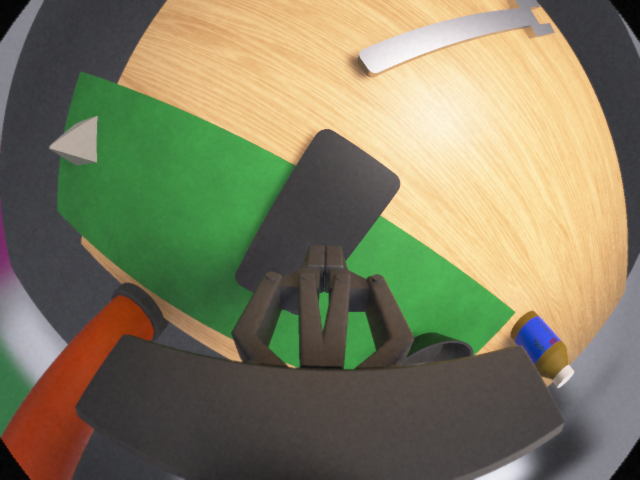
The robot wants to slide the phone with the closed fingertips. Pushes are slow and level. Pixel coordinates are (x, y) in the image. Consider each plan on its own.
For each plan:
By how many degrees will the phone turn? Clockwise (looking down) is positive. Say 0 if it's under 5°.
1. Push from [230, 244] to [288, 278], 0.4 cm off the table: -29
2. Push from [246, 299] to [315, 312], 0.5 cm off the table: -17
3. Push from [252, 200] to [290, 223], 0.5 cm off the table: 0
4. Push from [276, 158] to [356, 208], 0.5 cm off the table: 38
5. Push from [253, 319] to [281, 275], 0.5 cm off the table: 0
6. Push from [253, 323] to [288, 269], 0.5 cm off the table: 0
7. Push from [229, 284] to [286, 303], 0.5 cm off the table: -25
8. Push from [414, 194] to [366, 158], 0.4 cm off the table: -20
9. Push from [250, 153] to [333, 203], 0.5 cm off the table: 28
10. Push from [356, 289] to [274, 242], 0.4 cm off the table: 39
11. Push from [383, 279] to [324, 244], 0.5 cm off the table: 0
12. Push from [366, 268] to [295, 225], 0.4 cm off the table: 0
